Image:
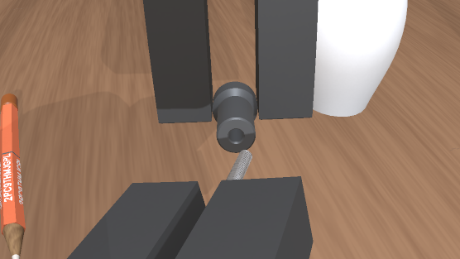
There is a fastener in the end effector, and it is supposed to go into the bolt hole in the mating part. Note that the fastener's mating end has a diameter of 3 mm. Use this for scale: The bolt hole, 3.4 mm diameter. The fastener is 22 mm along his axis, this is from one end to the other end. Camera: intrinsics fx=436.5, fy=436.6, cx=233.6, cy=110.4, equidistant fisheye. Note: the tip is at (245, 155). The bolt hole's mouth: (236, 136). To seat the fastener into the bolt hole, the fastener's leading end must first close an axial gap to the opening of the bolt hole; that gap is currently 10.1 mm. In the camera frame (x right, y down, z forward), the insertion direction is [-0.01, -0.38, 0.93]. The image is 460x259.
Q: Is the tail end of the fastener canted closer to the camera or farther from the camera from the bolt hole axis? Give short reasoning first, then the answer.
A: Tip at (245, 155)
10 mm back along its center line: (233, 182)
If it were straight, that would be at (247, 179)
The difference has a component of 2.8 px farther from the camera
At about 4.4 px/mm, that's 2.8 / 4.4 = 0.6 mm
Its tail end leans asin(0.6 / 10) = 3° that way, so its tip points closer to the camera
So: farther
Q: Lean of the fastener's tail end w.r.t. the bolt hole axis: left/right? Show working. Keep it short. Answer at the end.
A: Tip at (245, 155)
10 mm back along its center line: (233, 182)
If it were straight, that would be at (247, 179)
The difference has a component of 14.8 px left
At about 5.18 px/mm, that's 14.8 / 5.18 = 2.9 mm
Its tail end leans asin(2.9 / 10) = 17° that way, so its tip points right
So: left
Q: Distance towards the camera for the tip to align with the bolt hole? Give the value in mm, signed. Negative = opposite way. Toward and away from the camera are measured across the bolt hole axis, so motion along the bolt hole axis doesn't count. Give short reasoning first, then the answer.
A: Tip at (245, 155), bolt hole at (236, 136)
Gap along the axis ≈ 10.1 mm
Pushed straight in, it lands at (244, 135)
Its miss has a component of 0.3 px closer to the camera
Scale that way ≈ 3.87 px/mm
Offset = 0.3 / 3.87 = 0.1 mm
So: -0.1
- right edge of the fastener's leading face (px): (252, 156)
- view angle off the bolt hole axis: 25°
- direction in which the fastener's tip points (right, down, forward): [0.27, -0.43, 0.86]
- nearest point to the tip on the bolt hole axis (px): (236, 156)
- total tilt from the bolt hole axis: 17°
